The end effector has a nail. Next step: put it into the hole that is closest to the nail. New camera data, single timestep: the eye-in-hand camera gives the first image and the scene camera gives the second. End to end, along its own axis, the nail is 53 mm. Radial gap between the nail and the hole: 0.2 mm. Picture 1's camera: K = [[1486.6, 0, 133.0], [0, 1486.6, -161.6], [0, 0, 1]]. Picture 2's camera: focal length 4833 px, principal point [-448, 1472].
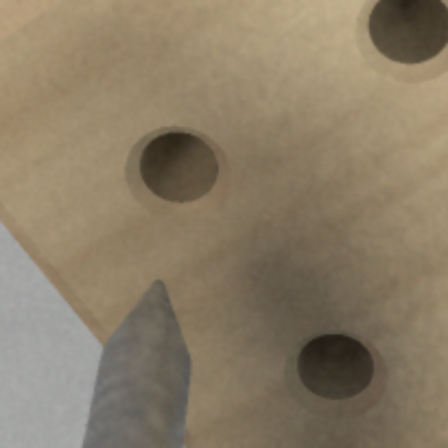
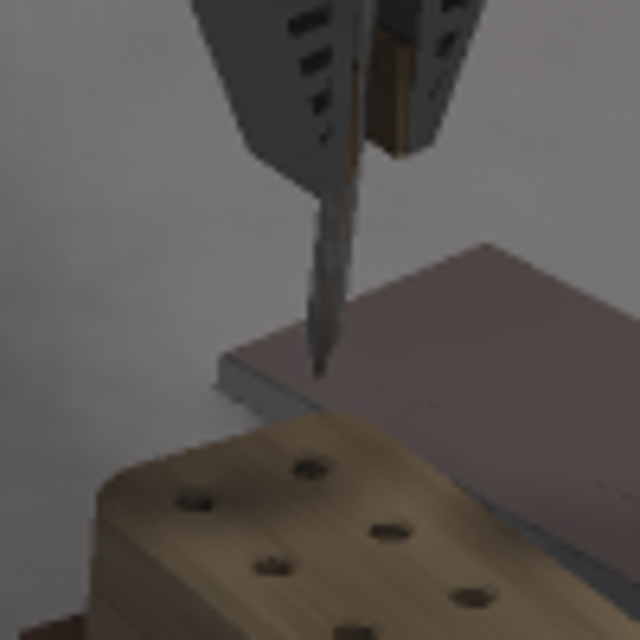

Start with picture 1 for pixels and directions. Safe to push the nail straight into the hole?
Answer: Yes. It's lined up and straight, so guide it straight in.
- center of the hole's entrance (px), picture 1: [177, 174]
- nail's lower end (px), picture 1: [158, 285]
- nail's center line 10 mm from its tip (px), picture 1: [138, 409]
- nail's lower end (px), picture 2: [318, 379]
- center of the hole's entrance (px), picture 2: [309, 465]
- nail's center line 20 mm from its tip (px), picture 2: [335, 225]
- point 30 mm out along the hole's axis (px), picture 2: [335, 237]
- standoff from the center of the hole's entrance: 1.15 cm
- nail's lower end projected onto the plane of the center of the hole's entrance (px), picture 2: [308, 464]
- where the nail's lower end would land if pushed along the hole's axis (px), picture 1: [175, 175]
